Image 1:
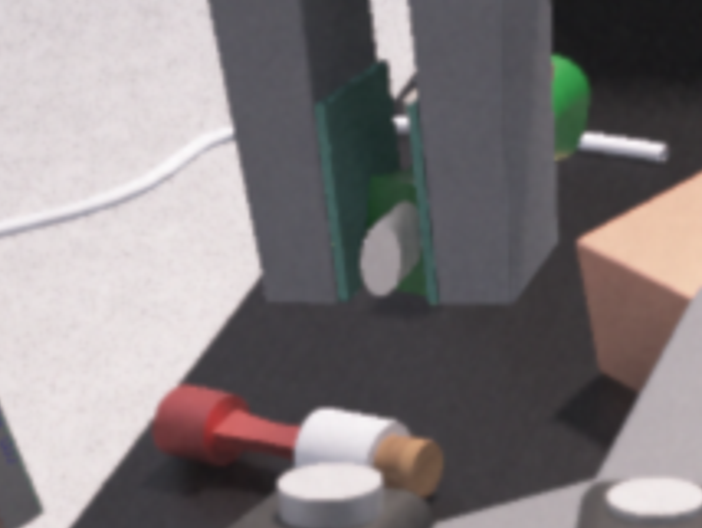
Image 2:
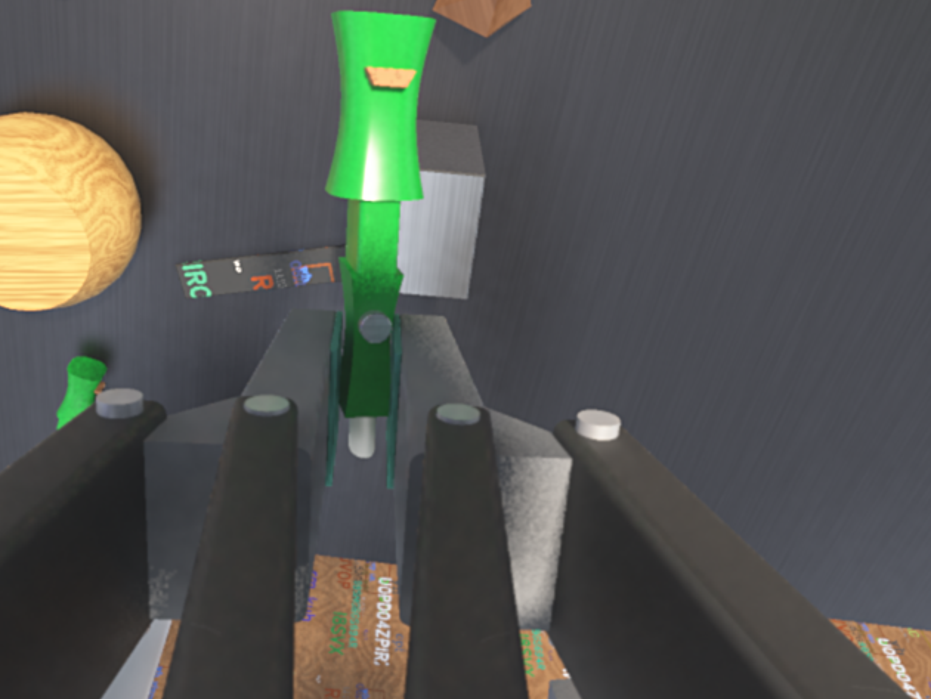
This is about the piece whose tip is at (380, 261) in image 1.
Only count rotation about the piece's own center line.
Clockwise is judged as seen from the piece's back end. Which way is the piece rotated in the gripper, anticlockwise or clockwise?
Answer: Anticlockwise
